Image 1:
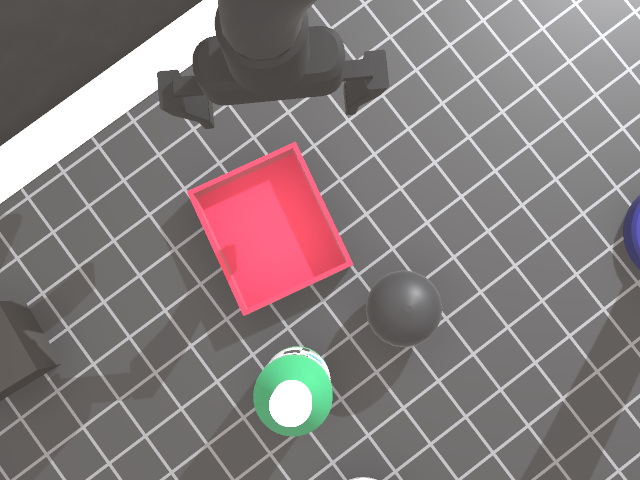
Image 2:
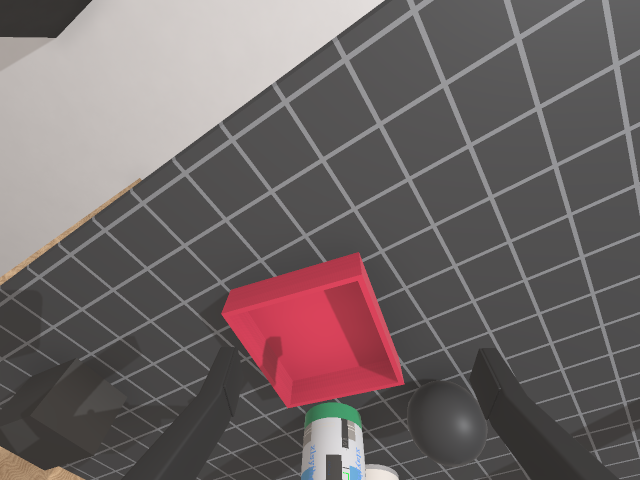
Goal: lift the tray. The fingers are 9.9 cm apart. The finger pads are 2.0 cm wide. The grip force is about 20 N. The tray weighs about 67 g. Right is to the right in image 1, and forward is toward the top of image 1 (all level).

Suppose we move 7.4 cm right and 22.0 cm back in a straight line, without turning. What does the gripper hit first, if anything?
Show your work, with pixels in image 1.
Path of the gripper's tip: [279, 109] to [379, 405]
Height above the table: 10.1 cm to 10.1 cm
After 17.9 cm, a finger hits the bottle at [288, 356].
Answer: The bottle
